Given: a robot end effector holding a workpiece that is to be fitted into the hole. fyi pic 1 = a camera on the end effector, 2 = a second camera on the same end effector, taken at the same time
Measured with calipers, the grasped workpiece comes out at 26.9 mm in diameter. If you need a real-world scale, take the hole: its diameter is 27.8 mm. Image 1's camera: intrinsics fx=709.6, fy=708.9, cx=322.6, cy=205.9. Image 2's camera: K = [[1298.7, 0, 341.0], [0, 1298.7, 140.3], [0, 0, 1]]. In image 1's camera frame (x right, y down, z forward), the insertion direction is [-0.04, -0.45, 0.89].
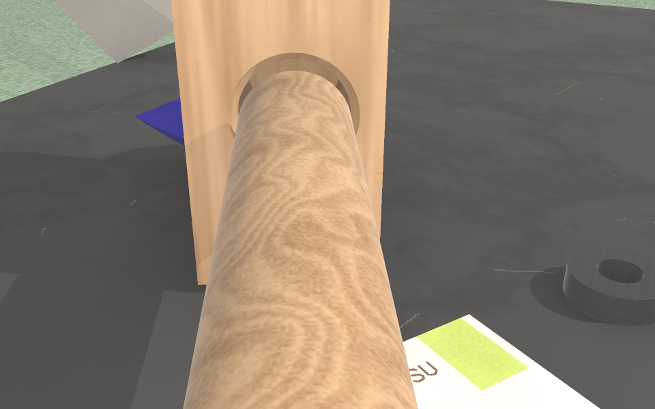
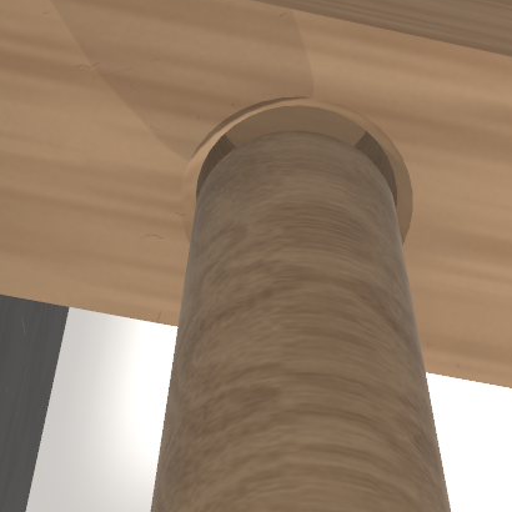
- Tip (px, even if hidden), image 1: x=295, y=123
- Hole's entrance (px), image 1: x=294, y=117
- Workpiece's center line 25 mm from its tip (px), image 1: x=295, y=164
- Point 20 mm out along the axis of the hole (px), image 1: x=295, y=148
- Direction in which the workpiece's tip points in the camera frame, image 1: [-0.04, -0.45, 0.89]
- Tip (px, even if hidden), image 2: x=295, y=217
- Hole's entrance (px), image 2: x=297, y=205
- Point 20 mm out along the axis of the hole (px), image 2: x=298, y=275
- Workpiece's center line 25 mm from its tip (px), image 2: x=297, y=310
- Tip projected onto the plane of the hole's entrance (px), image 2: x=295, y=206
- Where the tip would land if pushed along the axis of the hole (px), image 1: x=294, y=118
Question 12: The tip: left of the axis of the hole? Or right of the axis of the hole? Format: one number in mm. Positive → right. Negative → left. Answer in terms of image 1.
0
